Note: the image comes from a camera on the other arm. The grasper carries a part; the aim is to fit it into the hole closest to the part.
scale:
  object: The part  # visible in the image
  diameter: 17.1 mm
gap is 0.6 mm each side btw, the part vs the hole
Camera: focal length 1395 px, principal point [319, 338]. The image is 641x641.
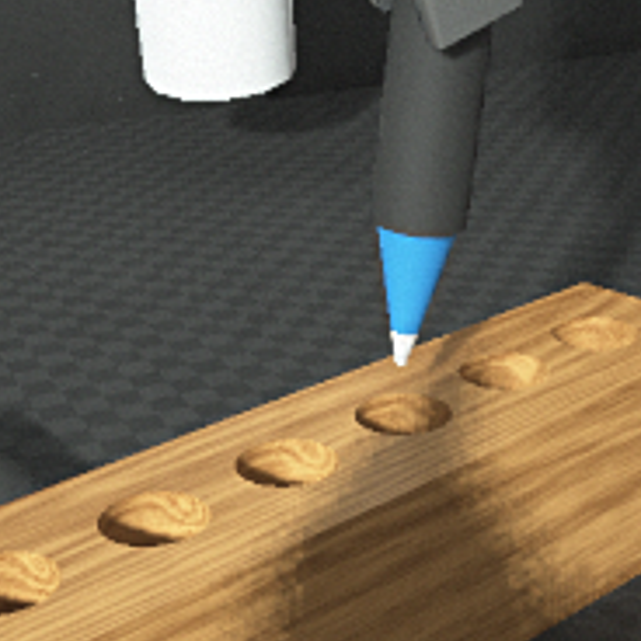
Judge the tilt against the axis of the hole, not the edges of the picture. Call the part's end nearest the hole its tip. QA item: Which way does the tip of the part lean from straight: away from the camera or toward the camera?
The tip leans 4° away from the camera.
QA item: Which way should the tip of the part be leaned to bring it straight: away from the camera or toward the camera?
The tip should be leaned 4° toward the camera.
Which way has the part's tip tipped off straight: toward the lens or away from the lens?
Away from the lens, by 4°.
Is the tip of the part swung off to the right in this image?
No.
